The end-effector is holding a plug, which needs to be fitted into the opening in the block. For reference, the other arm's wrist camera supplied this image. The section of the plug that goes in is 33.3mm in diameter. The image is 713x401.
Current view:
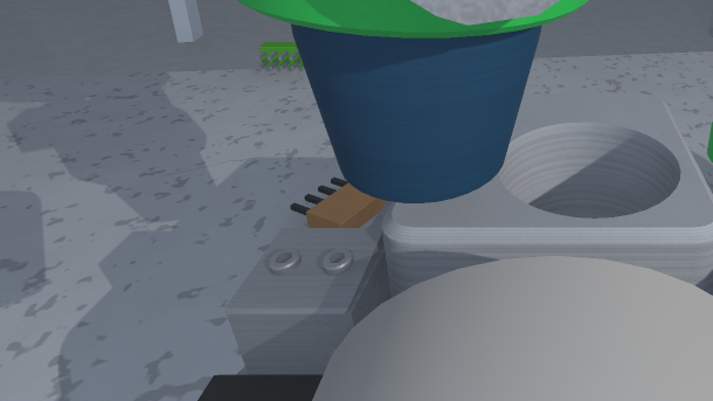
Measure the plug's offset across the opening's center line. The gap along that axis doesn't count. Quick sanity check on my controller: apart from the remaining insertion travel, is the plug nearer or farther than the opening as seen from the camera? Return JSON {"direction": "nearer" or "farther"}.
{"direction": "nearer"}
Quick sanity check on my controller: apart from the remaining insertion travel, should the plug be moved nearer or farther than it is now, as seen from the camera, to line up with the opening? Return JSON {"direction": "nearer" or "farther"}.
{"direction": "farther"}
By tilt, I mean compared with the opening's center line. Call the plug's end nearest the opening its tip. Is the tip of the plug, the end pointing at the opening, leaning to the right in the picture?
No
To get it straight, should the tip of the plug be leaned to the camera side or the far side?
Lean it 4.4° to the camera side.
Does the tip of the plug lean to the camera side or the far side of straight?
It leans to the far side, by 4.4°.
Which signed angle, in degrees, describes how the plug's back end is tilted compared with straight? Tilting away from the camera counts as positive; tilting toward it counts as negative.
-4.4°
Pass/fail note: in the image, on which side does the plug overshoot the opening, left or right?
Left
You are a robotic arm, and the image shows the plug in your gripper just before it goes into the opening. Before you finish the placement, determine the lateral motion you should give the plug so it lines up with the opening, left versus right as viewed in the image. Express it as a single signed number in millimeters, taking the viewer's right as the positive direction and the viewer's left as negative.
+28 mm
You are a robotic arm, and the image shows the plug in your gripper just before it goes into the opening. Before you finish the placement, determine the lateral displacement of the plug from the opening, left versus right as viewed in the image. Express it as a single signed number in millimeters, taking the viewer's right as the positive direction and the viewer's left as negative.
-28 mm
